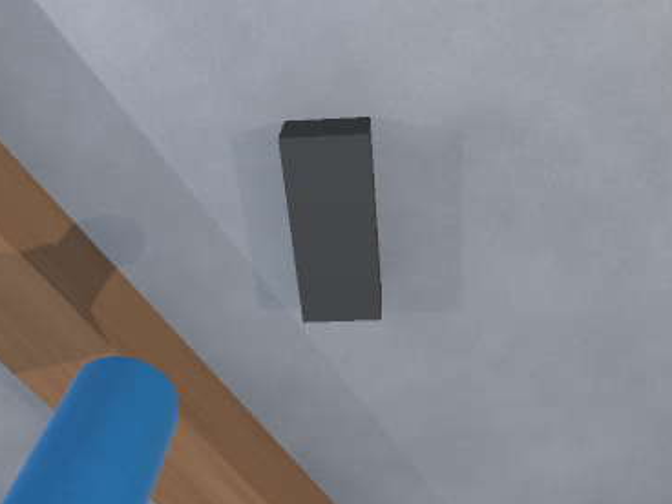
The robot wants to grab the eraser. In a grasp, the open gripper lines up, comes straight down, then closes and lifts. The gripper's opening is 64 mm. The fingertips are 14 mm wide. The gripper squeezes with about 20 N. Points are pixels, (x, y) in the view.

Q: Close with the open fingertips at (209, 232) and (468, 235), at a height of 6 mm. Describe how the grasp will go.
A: It's held firmly, and lifts cleanly.
